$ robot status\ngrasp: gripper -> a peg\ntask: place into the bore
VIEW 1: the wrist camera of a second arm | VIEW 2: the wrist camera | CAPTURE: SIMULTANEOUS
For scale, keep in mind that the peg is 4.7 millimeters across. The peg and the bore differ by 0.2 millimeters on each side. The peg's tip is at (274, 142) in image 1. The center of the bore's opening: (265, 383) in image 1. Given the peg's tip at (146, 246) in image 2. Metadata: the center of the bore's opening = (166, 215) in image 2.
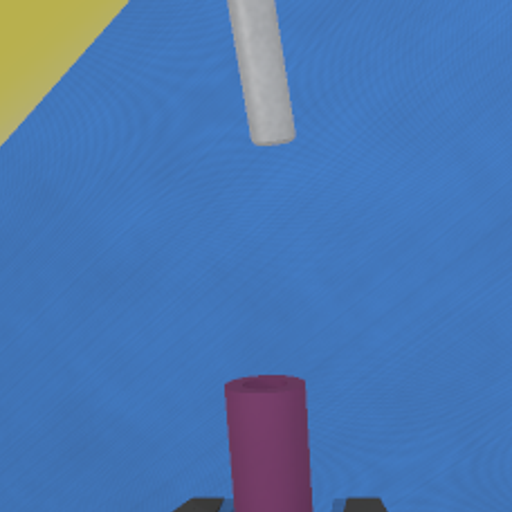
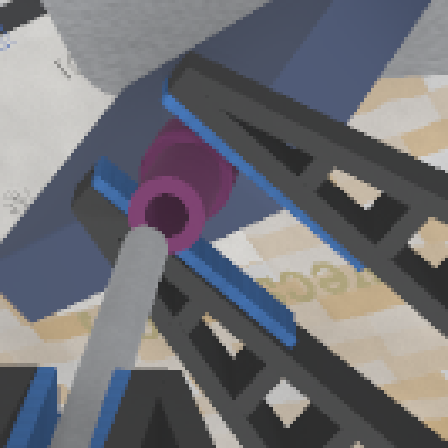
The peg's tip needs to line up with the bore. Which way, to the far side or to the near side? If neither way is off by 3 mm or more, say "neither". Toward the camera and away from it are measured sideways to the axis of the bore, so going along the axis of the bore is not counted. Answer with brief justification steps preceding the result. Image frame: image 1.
Image 1: tip at (274, 142), bore at (265, 383)
Image 2: tip at (146, 246), bore at (166, 215)
Let g be the gap along the axis, d the offset away from image 1's camera, and s the offset to the right in image 1
s ≈ 2.7 mm
In image 1 it looks 25.3 mm out along the axis: 0.97 g + 0.22 d = 25.3
In image 2 it looks -0.4 mm across the axis (right is positive): -1.0 d + 0.06 s = -0.4
Solving: g = 26.0 mm, d = 0.6 mm
Answer: neither
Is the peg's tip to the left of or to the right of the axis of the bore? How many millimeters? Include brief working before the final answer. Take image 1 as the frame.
Tip at (274, 142), bore at (265, 383)
Gap along the axis ≈ 25.8 mm
Pushed straight in, it lands at (289, 381)
Its miss has a component of 24.3 px right
Scale that way ≈ 8.93 px/mm
Offset = 24.3 / 8.93 = 2.7 mm
Answer: 2.7 mm right
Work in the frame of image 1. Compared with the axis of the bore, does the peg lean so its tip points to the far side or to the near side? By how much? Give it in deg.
4° to the far side
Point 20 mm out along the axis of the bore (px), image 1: (252, 200)
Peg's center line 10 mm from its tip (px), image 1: (257, 41)
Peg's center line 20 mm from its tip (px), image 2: (120, 323)
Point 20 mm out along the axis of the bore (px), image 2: (144, 257)
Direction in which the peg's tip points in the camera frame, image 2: [0.05, -0.49, 0.87]
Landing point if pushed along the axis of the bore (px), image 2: (174, 193)
